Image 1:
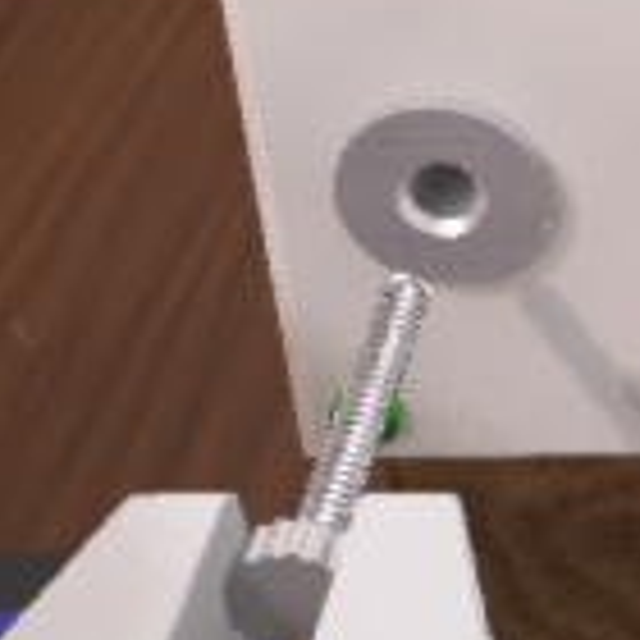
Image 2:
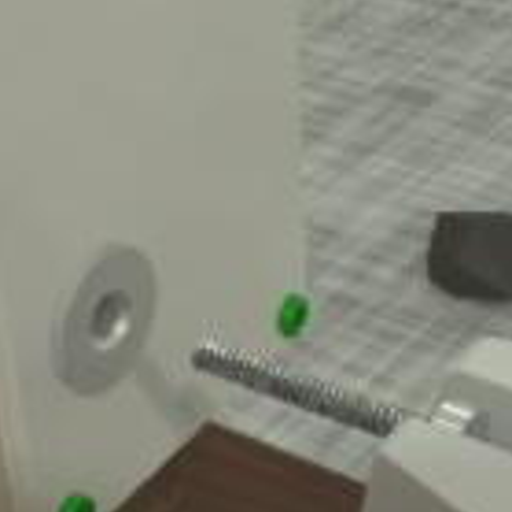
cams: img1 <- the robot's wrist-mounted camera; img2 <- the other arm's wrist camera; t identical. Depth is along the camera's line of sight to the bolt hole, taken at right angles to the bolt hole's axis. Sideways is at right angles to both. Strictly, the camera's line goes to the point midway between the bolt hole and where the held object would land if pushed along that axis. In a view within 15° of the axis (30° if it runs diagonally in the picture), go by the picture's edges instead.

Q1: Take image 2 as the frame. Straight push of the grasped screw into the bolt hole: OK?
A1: Yes. It's lined up and straight, so guide it straight in.
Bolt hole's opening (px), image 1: (440, 198)
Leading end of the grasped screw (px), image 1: (407, 293)
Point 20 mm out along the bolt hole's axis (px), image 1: (368, 404)
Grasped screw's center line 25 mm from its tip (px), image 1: (296, 594)
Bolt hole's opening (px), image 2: (111, 319)
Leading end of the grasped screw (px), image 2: (199, 352)
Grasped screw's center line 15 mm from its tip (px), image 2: (348, 407)
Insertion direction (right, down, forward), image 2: [-0.81, -0.27, 0.52]
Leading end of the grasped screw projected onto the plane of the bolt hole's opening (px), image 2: (110, 320)
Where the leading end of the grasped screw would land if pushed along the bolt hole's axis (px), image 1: (440, 198)
